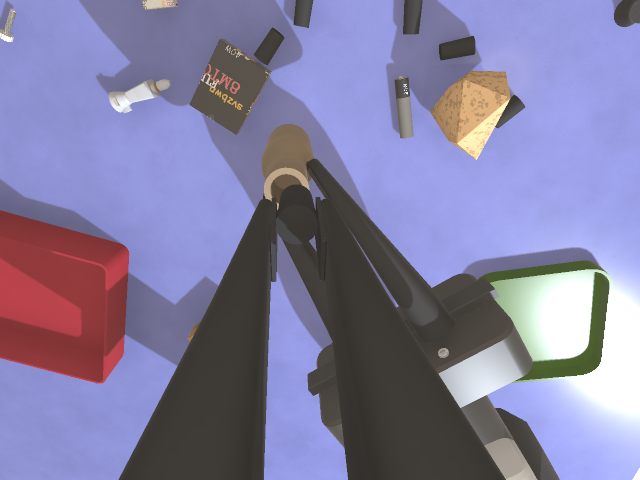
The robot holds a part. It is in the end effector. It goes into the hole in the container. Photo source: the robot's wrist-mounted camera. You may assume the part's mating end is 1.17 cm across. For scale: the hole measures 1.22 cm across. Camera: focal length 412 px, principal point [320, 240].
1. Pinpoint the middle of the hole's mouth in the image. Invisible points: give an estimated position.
[286, 190]

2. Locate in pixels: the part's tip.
[296, 200]

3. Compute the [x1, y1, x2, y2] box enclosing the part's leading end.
[280, 184, 312, 215]

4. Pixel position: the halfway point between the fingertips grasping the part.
[296, 216]

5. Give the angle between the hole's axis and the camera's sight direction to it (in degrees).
15°

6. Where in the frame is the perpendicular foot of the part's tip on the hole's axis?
[285, 201]

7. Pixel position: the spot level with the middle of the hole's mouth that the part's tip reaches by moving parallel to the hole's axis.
[296, 188]

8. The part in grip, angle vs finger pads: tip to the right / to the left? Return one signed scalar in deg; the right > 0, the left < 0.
1

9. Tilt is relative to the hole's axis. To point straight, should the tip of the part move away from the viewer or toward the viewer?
away
